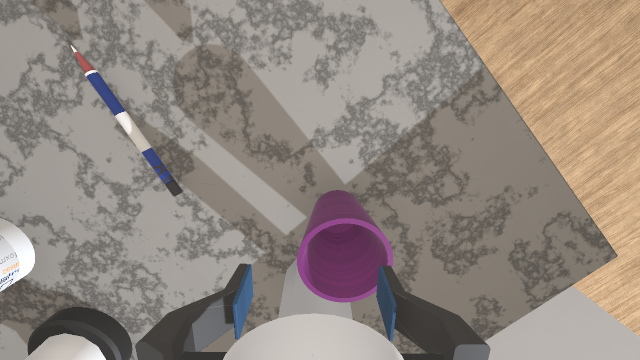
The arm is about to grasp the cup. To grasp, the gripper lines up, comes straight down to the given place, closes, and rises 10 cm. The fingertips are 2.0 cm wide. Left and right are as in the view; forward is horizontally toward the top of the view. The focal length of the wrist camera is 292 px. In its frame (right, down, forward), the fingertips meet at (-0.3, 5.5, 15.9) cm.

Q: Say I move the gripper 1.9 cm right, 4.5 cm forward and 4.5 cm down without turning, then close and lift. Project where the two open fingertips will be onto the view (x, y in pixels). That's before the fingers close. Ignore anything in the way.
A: (292, 176) and (397, 177)

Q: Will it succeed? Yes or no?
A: No
